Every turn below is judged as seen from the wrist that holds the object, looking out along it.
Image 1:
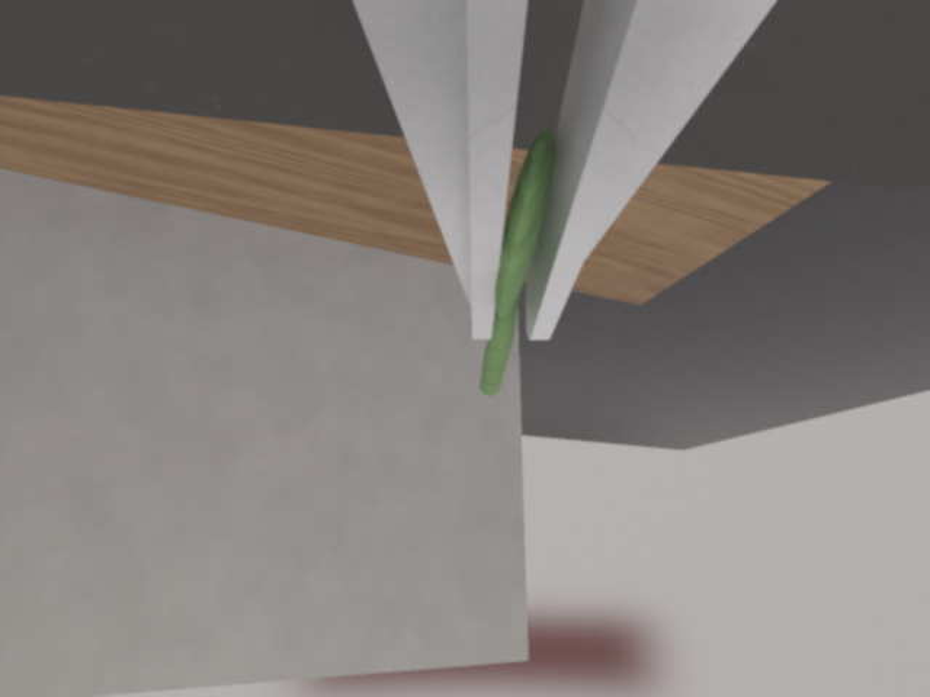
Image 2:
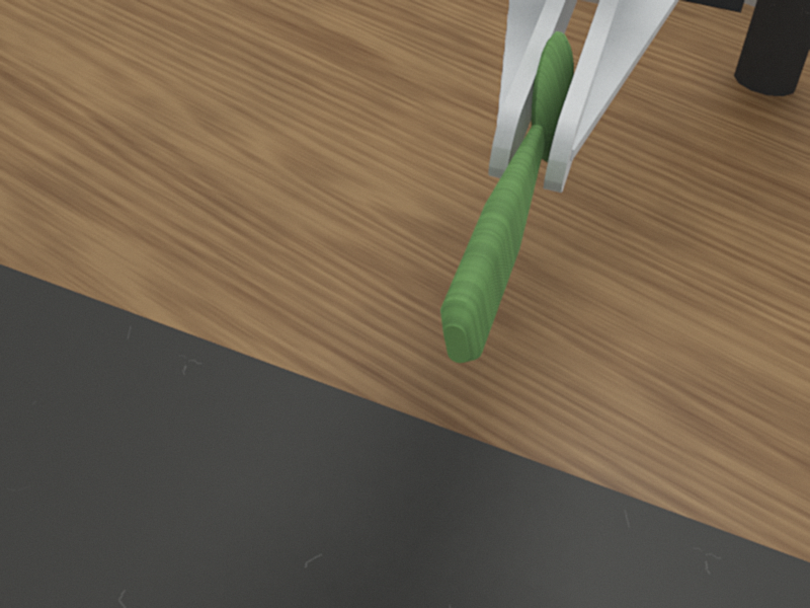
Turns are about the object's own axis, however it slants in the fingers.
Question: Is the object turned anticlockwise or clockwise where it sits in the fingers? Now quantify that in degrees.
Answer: 16° clockwise
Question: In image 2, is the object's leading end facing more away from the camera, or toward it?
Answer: toward
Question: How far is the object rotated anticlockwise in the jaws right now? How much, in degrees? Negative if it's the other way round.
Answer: -16
